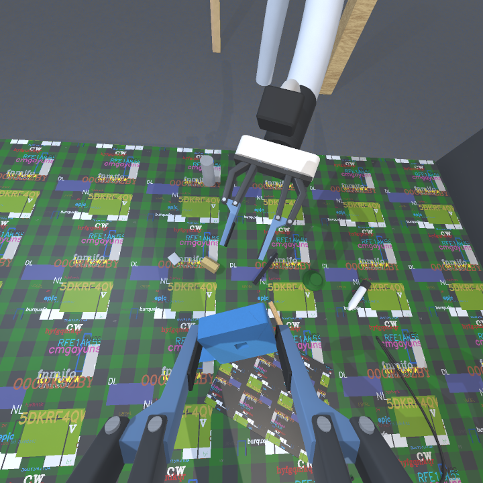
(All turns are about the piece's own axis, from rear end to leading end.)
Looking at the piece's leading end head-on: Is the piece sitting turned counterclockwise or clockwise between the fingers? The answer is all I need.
Clockwise
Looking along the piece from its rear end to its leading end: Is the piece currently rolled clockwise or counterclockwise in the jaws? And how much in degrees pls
16° counterclockwise
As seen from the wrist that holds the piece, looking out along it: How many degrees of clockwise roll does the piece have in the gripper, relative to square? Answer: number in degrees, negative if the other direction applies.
-16
